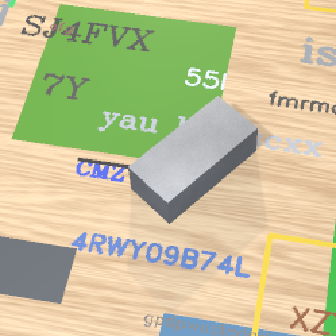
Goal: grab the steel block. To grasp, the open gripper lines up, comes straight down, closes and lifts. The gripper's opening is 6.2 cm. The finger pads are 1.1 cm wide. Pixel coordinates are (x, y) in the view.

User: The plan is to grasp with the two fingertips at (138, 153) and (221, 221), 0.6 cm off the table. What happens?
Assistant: It's held firmly, and lifts cleanly.
